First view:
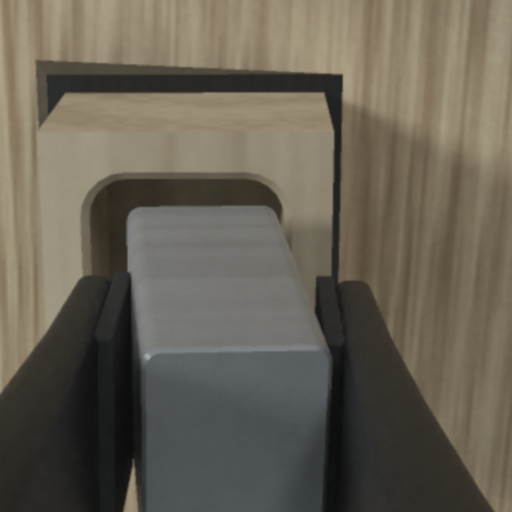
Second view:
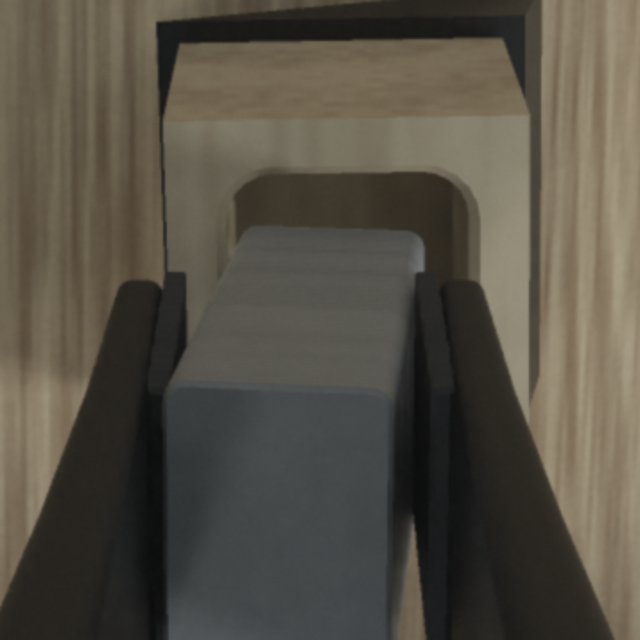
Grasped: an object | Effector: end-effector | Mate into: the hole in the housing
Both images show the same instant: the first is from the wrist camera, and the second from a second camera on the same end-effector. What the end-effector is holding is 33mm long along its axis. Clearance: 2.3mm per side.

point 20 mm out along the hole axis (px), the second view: (356, 447)
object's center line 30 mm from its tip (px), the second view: (283, 522)
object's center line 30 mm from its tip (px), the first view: (231, 451)
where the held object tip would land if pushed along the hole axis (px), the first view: (202, 298)
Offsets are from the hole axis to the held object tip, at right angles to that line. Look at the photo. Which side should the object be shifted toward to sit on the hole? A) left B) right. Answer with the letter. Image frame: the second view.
B
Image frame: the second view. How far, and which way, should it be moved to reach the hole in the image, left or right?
1.4 mm right
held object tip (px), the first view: (201, 307)
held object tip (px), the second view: (331, 355)
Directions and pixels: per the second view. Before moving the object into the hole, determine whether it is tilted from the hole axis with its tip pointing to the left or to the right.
right
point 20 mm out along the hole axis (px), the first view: (176, 378)
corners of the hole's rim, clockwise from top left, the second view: (225, 178), (469, 174), (469, 475), (233, 479)
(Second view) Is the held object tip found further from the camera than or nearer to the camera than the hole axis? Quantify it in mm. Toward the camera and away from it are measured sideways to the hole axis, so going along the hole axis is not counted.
further, 0.8 mm
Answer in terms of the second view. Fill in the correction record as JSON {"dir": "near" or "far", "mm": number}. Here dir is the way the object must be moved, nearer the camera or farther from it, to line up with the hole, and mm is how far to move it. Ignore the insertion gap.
{"dir": "near", "mm": 0.8}
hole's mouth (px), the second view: (349, 329)
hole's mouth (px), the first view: (187, 307)
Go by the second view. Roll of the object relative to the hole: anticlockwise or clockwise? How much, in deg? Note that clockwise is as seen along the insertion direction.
clockwise, 1.1°
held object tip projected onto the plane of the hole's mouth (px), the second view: (330, 340)
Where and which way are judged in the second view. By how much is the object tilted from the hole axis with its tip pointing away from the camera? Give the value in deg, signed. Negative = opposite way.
4.2
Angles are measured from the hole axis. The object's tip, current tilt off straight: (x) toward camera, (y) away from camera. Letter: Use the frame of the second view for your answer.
y
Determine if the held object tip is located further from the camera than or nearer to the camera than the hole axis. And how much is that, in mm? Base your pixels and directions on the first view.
nearer, 1.0 mm
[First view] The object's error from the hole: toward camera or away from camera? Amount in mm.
Toward camera, 1.0 mm.
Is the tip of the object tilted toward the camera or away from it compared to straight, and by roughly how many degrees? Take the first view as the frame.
Toward the camera, 3.2°
